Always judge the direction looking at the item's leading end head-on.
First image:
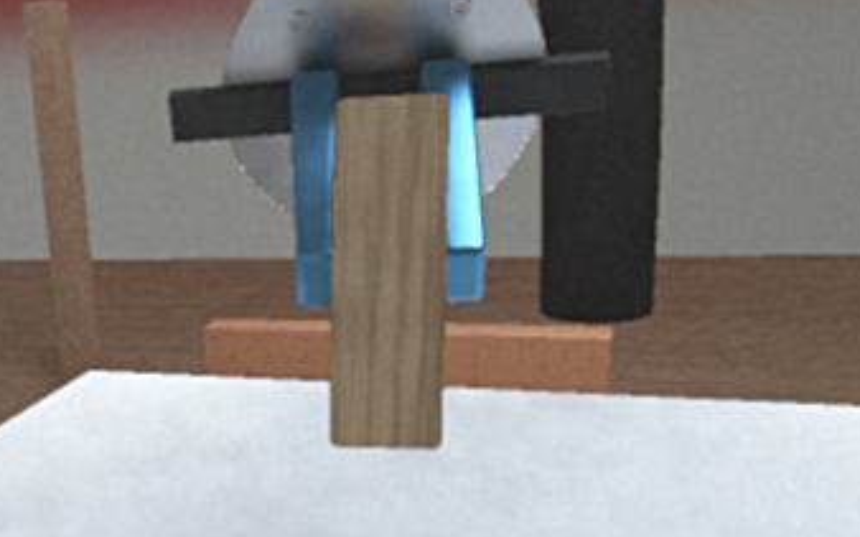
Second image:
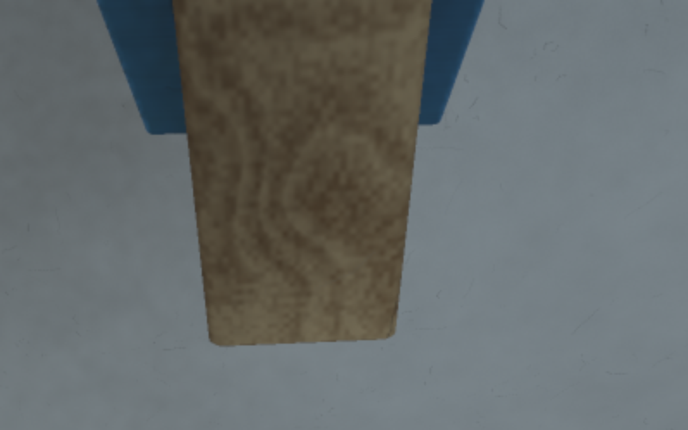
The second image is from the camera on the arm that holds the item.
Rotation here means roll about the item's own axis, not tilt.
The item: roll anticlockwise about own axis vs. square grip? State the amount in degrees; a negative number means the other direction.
-2.2
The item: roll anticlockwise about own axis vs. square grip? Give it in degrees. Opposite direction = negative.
-2.2
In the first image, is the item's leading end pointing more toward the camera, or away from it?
Toward
